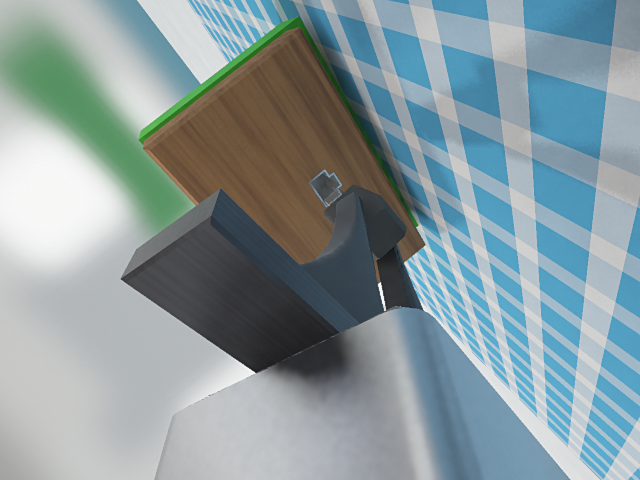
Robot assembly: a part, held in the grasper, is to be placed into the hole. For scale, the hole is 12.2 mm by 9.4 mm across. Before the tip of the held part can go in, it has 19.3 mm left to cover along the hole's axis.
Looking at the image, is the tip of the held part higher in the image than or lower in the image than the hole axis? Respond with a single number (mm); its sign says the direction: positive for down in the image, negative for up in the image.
+1
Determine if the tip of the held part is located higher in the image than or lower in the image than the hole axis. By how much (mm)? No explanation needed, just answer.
Lower, 1 mm
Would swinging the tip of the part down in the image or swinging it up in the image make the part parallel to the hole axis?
Up
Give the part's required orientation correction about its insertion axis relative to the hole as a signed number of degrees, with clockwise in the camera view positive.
5°
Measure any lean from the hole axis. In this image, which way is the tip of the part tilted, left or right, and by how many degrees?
Right, 9 degrees
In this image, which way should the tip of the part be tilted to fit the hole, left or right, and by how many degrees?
Left, 9 degrees
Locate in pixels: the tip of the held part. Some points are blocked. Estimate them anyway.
(340, 205)
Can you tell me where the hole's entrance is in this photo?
(325, 188)
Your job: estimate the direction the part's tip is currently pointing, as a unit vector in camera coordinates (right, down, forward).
[-0.19, -0.25, 0.95]
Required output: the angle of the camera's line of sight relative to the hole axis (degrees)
26°
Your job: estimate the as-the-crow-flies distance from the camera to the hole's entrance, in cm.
16.4 cm
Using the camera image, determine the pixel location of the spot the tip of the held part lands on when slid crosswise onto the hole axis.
(344, 202)
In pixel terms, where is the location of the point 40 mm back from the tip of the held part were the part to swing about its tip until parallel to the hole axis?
(397, 248)
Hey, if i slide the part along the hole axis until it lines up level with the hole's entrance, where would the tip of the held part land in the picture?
(322, 191)
